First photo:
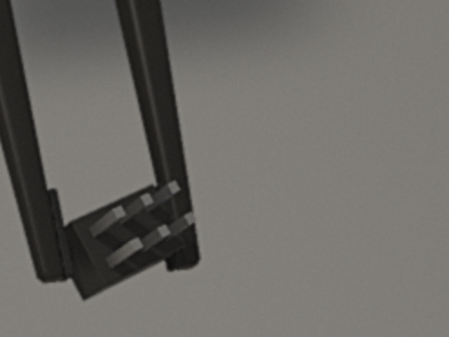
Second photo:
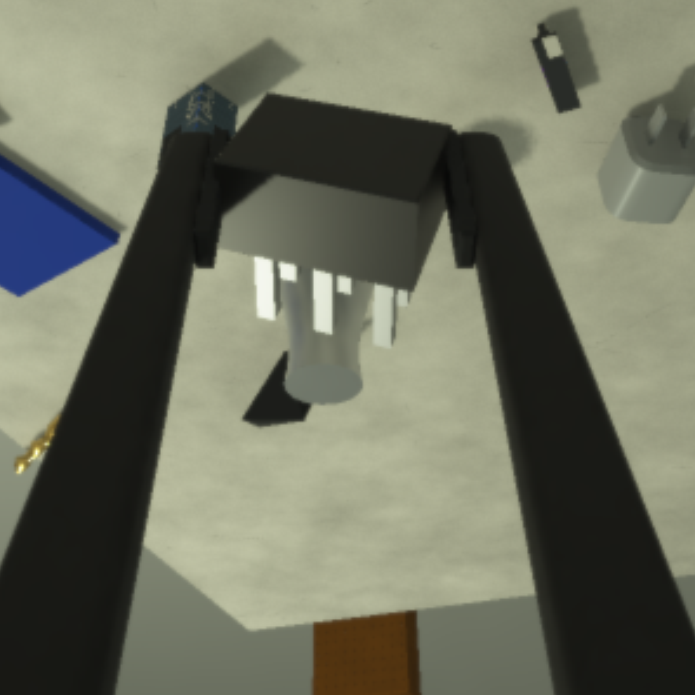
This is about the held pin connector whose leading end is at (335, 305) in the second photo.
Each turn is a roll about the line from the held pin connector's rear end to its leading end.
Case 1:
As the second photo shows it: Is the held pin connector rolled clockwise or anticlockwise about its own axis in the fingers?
Clockwise
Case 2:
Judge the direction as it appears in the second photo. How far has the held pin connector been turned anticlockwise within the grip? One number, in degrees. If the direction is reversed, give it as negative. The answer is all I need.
-18.6
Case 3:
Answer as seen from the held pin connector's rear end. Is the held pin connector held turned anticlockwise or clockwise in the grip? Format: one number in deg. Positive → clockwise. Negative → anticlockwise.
18.6
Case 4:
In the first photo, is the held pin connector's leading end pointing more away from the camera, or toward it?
Toward
